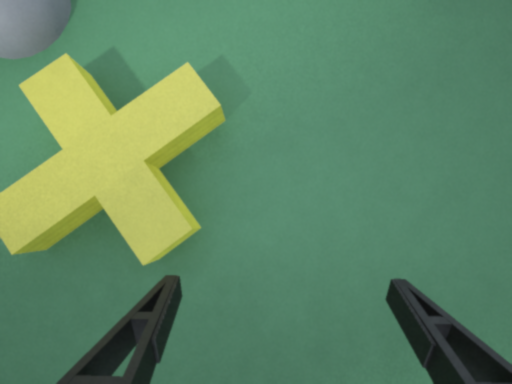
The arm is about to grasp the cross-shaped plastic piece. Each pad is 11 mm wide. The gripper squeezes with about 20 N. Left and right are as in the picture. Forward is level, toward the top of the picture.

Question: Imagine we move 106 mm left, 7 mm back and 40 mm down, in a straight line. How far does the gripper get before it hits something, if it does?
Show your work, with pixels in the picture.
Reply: Path of the gripper's tip: (284, 287) to (79, 283)
Height above the table: 27 mm to -13 mm
After 69 mm, a finger hits the table at (232, 294).
Answer: About 69 mm
